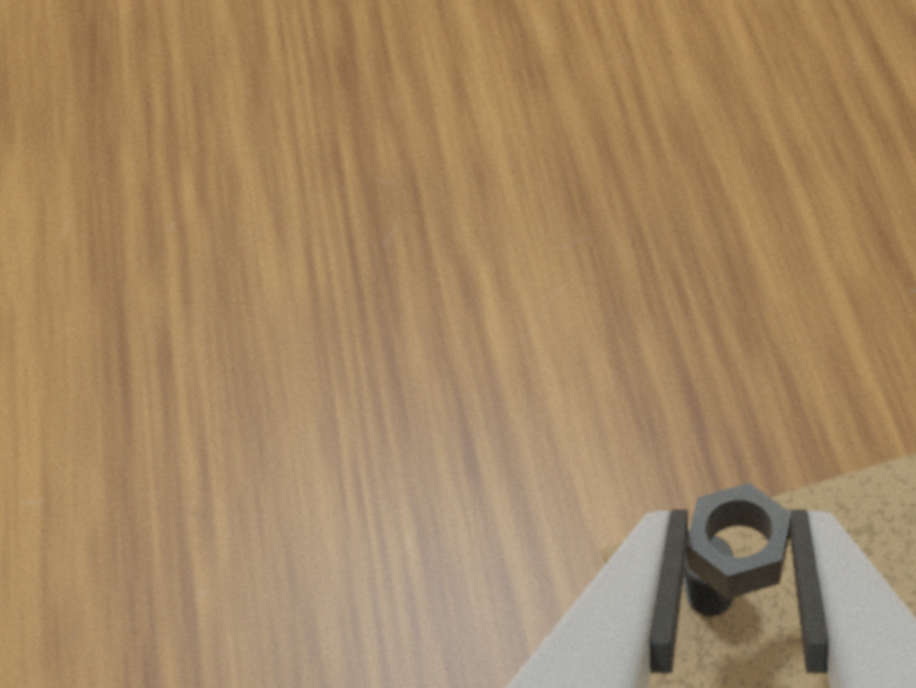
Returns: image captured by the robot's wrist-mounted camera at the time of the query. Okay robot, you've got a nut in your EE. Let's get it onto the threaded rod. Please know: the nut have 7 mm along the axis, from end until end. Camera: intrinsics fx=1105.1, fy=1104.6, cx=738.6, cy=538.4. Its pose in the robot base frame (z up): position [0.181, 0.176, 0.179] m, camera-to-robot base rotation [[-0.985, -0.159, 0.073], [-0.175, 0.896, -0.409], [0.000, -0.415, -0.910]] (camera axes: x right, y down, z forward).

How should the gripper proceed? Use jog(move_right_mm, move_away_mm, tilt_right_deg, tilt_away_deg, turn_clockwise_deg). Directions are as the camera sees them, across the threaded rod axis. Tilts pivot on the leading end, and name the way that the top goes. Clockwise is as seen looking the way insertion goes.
jog(-4.4, 4.7, 0, -7, 0)

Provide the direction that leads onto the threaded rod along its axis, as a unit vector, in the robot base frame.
[0.00, 0.00, -1.00]

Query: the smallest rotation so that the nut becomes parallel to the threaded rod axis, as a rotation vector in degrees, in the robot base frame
[-6, -1, 0]

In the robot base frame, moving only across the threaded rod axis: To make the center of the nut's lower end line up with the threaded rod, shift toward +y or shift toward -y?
-y

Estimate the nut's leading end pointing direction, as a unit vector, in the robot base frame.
[-0.02, 0.11, -0.99]

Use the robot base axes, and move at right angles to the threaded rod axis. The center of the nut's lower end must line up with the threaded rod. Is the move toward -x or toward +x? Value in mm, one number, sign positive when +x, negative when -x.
5.3
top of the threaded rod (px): (708, 557)
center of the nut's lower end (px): (738, 553)
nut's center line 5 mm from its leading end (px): (738, 535)
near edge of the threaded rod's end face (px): (708, 581)
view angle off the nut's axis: 30°
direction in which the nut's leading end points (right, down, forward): [0.00, 0.52, 0.86]
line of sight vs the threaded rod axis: 24°
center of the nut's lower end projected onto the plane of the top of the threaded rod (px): (738, 585)
